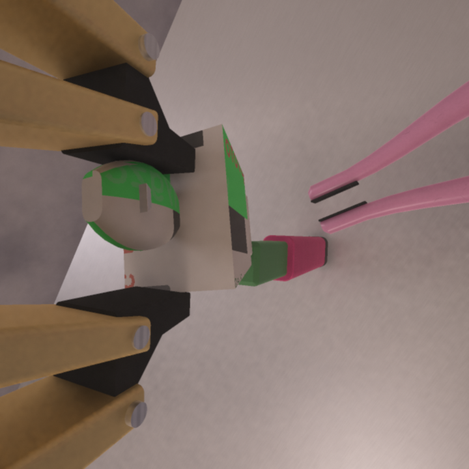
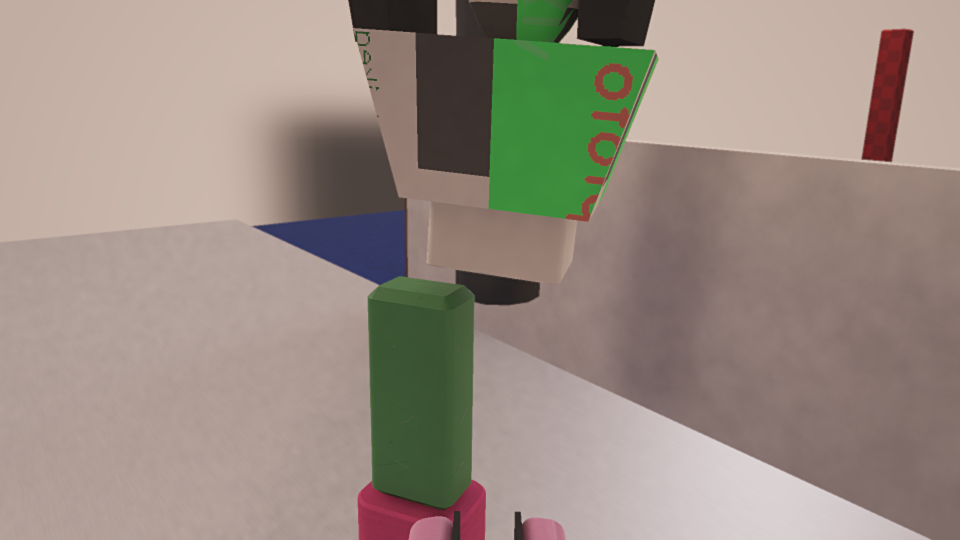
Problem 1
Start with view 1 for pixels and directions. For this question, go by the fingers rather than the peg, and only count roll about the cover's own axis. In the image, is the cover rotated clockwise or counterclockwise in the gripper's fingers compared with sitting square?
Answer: counterclockwise

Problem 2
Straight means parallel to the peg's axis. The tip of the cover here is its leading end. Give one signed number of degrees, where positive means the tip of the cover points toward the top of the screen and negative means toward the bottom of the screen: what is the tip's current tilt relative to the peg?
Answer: -4

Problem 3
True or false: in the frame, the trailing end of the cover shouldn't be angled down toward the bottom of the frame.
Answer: False

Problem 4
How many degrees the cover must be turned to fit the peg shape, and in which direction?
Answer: 9° clockwise

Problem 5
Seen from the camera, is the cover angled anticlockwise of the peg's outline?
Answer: Yes

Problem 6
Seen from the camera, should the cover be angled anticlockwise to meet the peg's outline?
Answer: No

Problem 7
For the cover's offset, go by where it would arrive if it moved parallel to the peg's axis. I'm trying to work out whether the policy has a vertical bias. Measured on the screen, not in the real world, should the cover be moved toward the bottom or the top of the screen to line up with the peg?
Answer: Bottom

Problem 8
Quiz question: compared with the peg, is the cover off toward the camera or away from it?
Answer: Away from it

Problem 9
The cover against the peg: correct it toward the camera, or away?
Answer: toward the camera

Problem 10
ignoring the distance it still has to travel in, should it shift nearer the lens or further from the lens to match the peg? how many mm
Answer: nearer the lens, 3 mm
